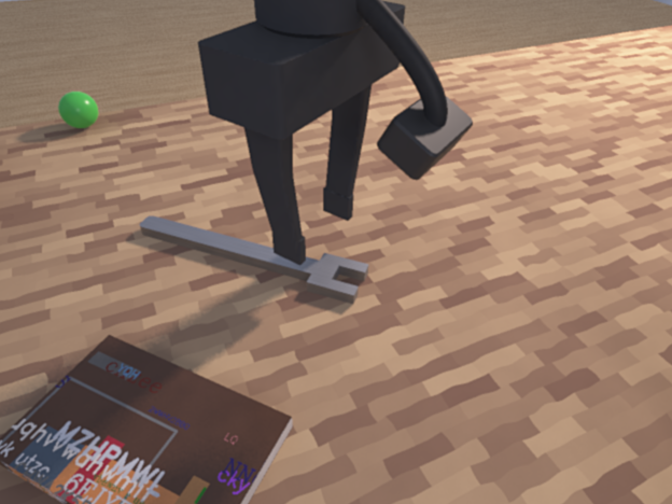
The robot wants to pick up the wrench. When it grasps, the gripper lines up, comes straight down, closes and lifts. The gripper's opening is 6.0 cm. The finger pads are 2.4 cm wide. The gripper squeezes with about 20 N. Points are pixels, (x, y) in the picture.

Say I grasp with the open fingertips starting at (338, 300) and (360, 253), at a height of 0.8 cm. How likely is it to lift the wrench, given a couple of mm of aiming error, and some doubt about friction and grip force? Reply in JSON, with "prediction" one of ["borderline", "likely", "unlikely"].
{"prediction": "borderline"}
